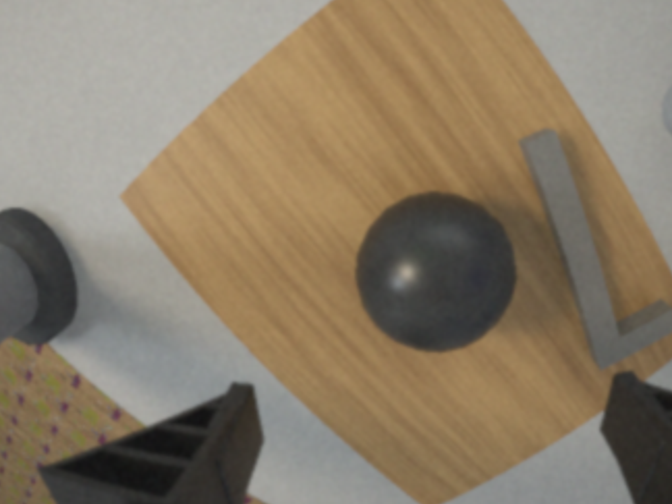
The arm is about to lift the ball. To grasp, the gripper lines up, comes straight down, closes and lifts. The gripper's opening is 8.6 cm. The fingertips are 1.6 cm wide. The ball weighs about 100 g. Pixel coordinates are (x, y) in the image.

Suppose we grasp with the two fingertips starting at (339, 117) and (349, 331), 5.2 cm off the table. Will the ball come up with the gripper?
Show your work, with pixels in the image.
Way in: clear.
The fingers overlap it by 0.2 cm from their tips.
They only catch its edge, so the first finger pushes it aside.
Answer: No
